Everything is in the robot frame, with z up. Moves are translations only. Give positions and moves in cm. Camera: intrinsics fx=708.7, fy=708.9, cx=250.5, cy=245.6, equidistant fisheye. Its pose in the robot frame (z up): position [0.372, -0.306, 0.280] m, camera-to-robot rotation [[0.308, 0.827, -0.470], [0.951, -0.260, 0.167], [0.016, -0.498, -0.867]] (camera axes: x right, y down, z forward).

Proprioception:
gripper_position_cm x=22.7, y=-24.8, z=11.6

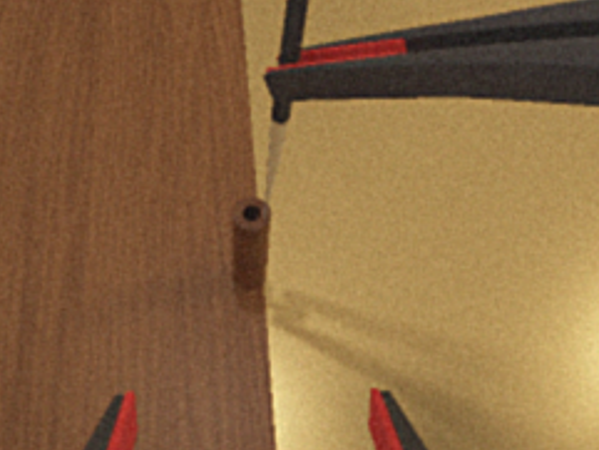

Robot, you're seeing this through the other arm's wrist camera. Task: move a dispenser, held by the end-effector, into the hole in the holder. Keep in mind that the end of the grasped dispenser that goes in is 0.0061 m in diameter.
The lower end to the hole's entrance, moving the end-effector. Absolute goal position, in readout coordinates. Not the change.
x=22.3, y=-25.2, z=11.5
